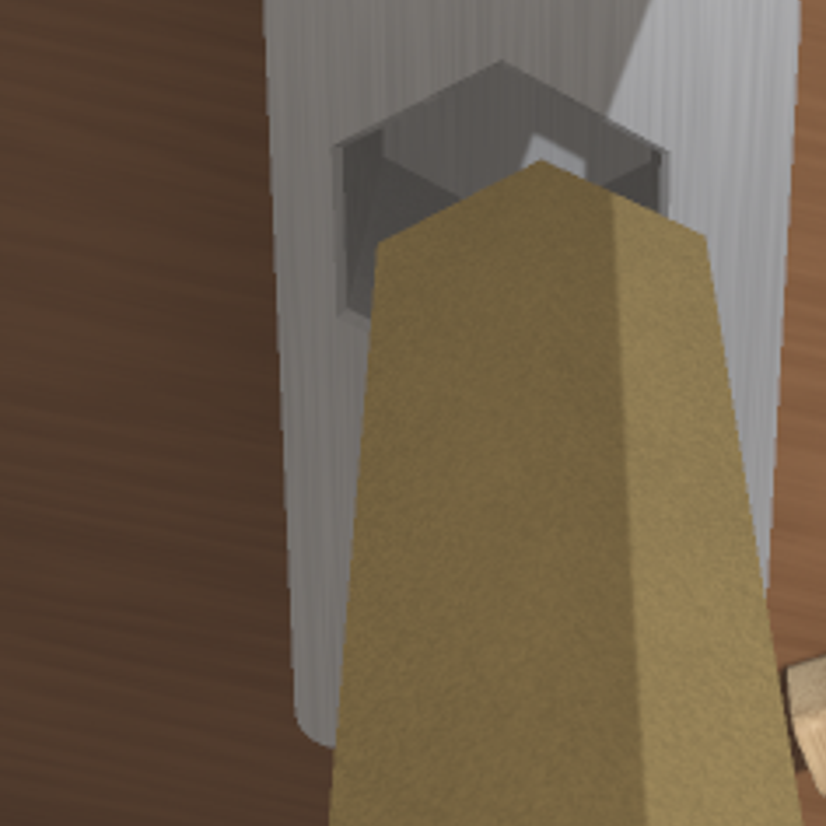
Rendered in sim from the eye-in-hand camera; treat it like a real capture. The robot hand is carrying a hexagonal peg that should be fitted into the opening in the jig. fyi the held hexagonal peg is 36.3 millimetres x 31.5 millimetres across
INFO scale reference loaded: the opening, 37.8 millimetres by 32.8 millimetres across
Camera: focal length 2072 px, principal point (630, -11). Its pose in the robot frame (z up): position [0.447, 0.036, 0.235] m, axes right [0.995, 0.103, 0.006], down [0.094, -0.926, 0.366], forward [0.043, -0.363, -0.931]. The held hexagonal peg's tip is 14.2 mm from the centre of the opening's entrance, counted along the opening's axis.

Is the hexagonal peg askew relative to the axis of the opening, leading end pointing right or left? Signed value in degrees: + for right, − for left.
-4
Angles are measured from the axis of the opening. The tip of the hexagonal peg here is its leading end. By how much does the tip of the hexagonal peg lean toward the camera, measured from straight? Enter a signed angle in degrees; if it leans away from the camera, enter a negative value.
5°
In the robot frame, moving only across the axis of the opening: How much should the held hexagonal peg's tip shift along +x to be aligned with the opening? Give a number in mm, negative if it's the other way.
-5
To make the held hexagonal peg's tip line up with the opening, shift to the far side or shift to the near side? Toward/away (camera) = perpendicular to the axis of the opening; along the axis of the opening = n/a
near side
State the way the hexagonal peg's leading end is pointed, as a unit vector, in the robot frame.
[-0.06, 0.09, -0.99]
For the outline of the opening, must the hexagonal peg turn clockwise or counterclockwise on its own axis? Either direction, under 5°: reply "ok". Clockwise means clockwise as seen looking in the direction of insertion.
ok
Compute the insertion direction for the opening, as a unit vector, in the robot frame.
[0.00, 0.00, -1.00]
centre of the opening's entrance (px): (501, 236)
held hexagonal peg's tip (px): (542, 317)
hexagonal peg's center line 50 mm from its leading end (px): (558, 706)
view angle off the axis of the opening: 28°
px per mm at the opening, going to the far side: 8.5
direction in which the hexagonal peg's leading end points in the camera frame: [-0.06, -0.46, 0.89]
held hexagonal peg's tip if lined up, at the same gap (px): (493, 305)
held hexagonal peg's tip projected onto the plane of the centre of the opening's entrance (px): (547, 247)
